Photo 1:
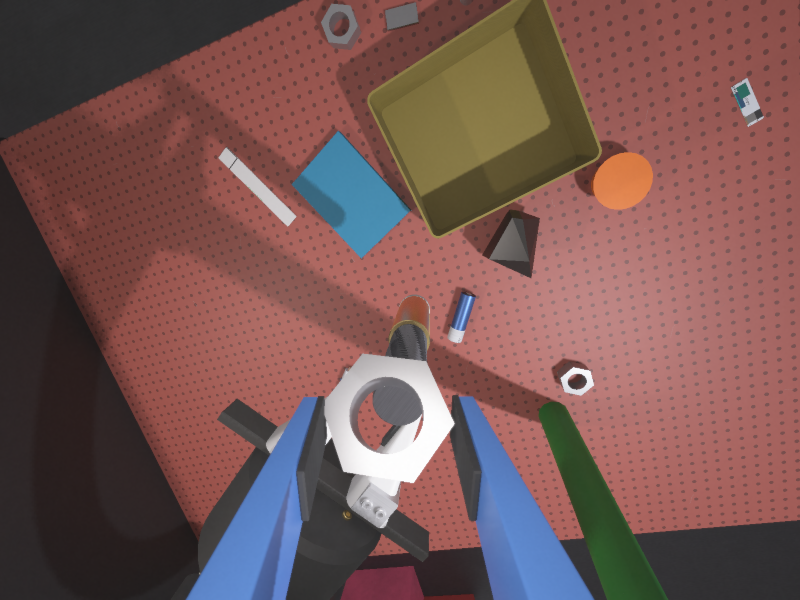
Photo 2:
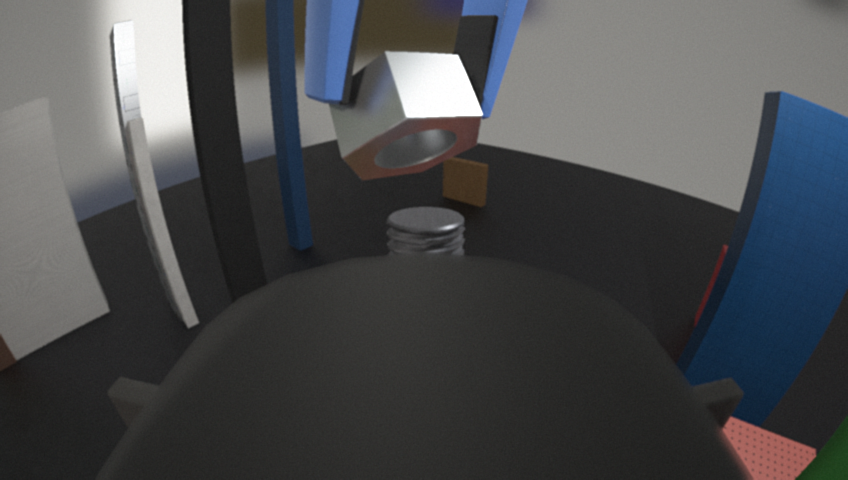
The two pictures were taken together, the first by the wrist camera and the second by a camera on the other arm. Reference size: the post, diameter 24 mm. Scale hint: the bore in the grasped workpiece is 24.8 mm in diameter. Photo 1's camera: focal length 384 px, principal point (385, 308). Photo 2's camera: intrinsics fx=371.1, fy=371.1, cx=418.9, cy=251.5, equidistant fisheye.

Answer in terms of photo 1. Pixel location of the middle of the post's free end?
(398, 401)

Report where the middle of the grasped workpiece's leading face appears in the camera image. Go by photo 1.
(390, 419)

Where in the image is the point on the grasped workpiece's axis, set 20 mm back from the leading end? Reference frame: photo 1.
(386, 414)

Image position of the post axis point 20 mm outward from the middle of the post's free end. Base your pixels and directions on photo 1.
(394, 424)

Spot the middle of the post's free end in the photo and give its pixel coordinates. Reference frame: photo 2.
(425, 216)

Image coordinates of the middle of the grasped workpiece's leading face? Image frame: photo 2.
(416, 150)

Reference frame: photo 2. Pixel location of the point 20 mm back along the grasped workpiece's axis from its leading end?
(397, 93)

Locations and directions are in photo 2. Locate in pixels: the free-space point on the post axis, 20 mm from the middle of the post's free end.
(425, 149)

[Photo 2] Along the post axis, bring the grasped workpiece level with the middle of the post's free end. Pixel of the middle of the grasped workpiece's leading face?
(416, 215)

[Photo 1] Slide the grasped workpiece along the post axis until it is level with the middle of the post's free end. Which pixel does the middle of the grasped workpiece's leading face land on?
(394, 396)

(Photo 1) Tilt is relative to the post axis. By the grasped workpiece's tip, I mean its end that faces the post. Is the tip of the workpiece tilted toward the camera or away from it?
away

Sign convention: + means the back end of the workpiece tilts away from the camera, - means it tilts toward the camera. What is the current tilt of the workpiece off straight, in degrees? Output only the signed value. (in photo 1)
-32

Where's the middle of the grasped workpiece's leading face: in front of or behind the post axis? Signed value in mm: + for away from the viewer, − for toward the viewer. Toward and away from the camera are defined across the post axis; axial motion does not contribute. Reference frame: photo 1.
-2

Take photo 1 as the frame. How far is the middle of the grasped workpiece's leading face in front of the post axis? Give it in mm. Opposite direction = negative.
+2

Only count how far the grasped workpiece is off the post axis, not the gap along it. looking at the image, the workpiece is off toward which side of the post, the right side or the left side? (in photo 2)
the left side

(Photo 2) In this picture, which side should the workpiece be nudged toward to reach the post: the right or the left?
It should be nudged toward the right.
